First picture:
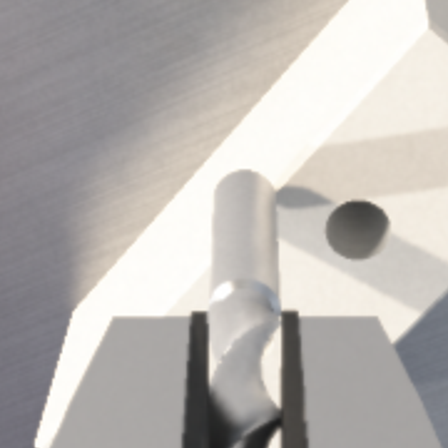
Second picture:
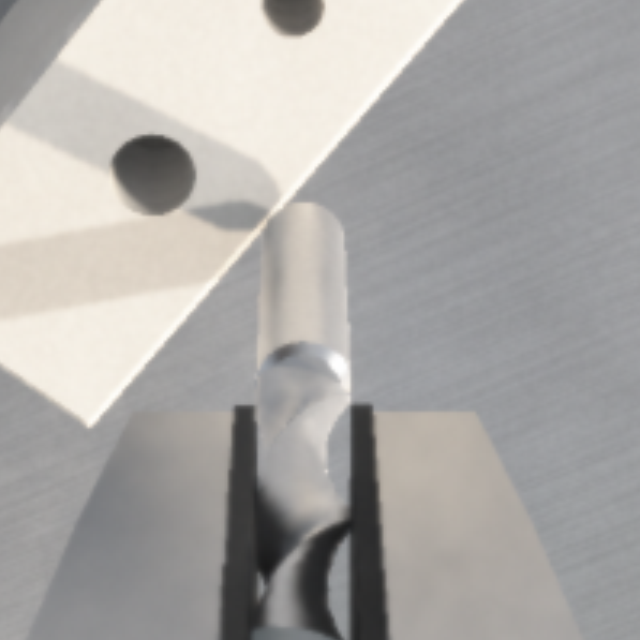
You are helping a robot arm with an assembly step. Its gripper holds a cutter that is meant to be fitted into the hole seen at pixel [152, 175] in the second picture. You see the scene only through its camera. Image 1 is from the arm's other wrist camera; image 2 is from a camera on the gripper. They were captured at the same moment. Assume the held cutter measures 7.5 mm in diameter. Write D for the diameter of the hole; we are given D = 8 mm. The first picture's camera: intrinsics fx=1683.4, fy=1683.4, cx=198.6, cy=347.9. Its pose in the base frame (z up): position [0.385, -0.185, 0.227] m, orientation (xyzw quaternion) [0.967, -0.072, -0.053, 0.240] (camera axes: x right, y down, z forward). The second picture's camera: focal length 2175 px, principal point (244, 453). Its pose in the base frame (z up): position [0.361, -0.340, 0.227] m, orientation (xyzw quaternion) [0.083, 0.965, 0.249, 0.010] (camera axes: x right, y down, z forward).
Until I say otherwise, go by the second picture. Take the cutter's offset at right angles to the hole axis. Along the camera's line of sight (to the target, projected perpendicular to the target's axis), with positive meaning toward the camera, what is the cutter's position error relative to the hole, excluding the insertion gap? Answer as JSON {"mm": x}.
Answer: {"mm": -5.6}

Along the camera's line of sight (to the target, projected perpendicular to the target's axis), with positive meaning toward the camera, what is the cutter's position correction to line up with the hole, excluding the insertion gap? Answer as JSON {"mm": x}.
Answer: {"mm": 5.6}

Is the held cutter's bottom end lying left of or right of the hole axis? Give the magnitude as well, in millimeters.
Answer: right, 13.6 mm

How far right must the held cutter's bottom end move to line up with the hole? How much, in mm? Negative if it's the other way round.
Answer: -13.6

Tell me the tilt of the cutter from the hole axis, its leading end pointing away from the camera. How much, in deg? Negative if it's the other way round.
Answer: 0

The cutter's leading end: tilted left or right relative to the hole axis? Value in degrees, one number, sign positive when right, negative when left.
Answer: 3

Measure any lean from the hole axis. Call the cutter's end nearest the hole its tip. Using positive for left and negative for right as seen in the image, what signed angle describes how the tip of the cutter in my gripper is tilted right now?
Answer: -3°
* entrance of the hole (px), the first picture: (358, 230)
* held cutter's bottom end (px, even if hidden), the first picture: (244, 196)
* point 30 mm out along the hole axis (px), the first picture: (362, 347)
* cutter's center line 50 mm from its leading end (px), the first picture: (244, 410)
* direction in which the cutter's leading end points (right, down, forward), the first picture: [0.02, -0.48, 0.88]
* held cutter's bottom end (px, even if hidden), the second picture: (303, 237)
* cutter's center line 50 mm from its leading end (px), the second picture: (303, 510)
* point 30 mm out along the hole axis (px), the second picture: (146, 315)
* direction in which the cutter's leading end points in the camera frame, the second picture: [0.02, -0.48, 0.88]
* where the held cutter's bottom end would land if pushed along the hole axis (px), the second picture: (301, 226)
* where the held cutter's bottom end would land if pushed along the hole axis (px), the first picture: (245, 187)

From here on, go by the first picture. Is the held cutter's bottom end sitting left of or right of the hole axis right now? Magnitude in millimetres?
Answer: left, 13.8 mm

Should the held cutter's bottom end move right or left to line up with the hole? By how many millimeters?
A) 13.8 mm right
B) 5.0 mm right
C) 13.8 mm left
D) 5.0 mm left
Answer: A

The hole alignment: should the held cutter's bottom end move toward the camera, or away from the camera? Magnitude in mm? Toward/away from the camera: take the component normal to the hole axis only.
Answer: away, 5.1 mm
